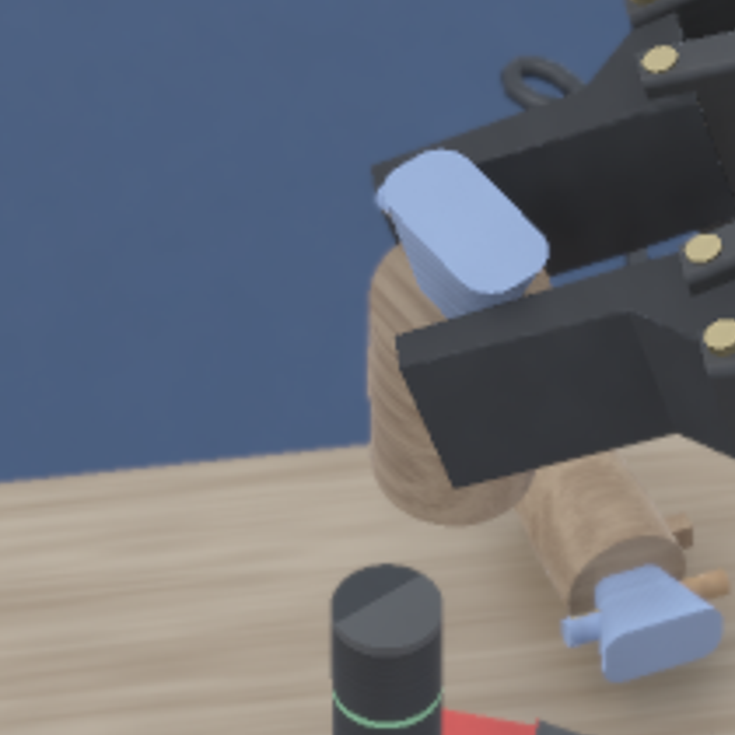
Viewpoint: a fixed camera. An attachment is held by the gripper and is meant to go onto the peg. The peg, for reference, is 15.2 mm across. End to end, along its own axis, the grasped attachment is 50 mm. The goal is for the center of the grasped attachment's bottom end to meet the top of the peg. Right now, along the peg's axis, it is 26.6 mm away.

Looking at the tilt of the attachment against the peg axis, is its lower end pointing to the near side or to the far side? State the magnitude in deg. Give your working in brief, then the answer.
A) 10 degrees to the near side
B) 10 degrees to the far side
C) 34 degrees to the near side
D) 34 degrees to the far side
If it were straight, the attachment would be seen about 45° from end-on
It's seen about 35° from end-on
Its tail end leans 45 - 35 = 10° to the near side, so its lower end points to the far side
=> B
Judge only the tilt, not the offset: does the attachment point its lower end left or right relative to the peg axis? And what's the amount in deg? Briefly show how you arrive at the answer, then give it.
Lower end at x=453, y=457
50 mm back along its center line: x=465, y=220
If it were straight, that would be at x=456, y=170
The difference has a component of 8.8 px right
At about 8.05 px/mm, that's 8.8 / 8.05 = 1.1 mm
Its tail end leans asin(1.1 / 50) = 1° that way, so its lower end points left
=> left, 1 degree
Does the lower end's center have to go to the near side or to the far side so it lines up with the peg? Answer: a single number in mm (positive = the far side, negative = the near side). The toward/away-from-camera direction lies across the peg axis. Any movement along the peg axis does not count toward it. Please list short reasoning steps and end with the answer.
Lower end at x=453, y=457, peg at x=386, y=605
Gap along the axis ≈ 26.6 mm
Pushed straight on, it lands at x=452, y=598
Its miss has a component of 7.3 px to the far side
Scale that way ≈ 5.53 px/mm
Offset = 7.3 / 5.53 = 1.3 mm
=> -1.3
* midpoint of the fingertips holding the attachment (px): x=411, y=325
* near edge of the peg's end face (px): x=386, y=648
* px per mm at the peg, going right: 7.4
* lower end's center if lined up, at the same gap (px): x=386, y=464
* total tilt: 10 degrees
